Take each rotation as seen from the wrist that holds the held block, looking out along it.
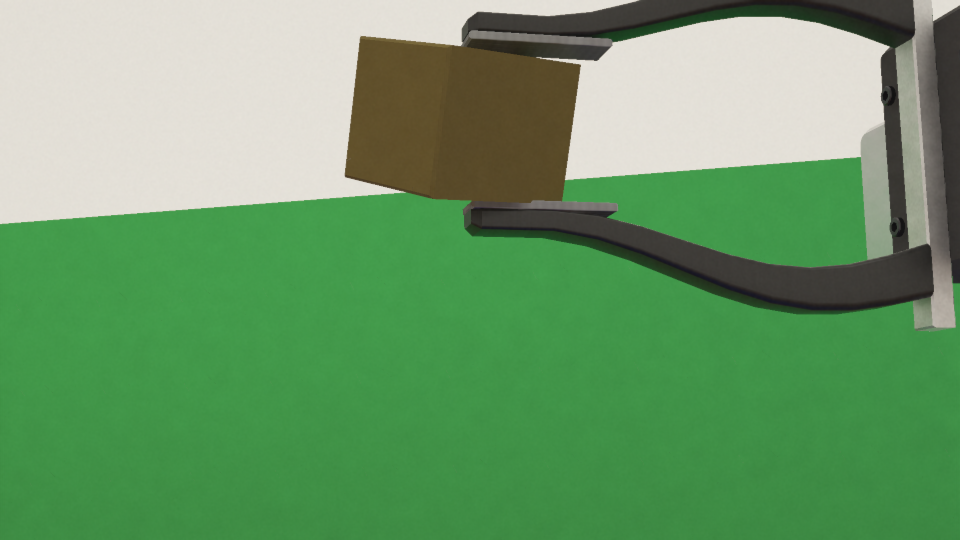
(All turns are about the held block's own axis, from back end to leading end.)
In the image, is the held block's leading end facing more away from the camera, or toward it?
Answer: Toward
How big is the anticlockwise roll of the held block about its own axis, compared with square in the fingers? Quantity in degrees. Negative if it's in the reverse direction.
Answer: 18
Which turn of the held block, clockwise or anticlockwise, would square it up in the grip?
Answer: Clockwise
